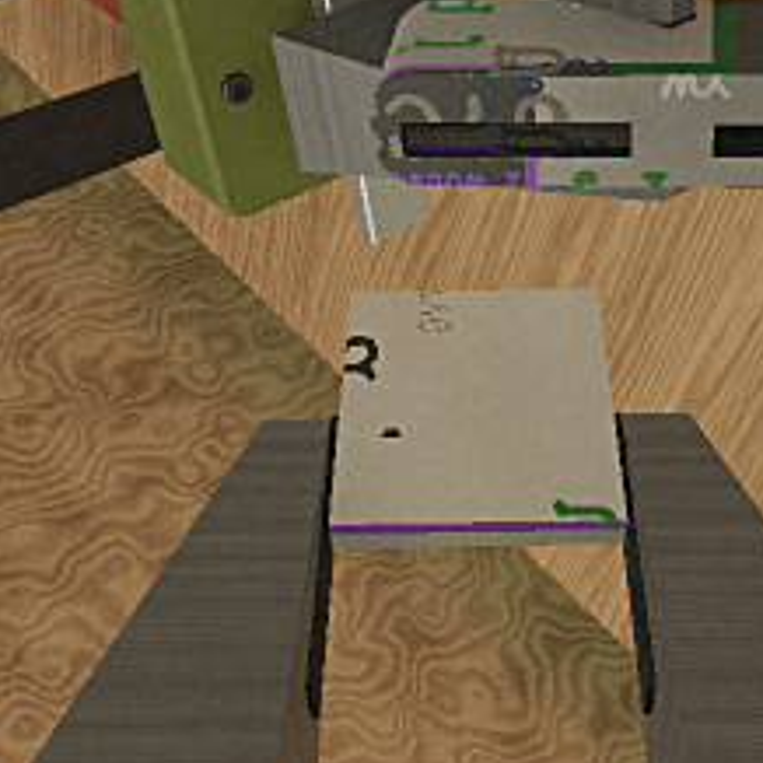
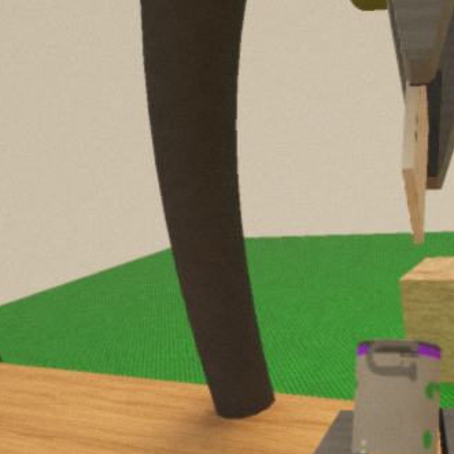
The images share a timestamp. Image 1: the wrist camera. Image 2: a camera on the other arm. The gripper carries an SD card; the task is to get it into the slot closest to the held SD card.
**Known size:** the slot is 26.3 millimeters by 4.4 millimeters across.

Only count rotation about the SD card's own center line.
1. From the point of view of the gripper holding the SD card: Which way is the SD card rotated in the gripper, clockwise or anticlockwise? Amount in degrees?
0°

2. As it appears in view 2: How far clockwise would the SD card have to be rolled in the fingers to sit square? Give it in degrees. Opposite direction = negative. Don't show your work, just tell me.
0
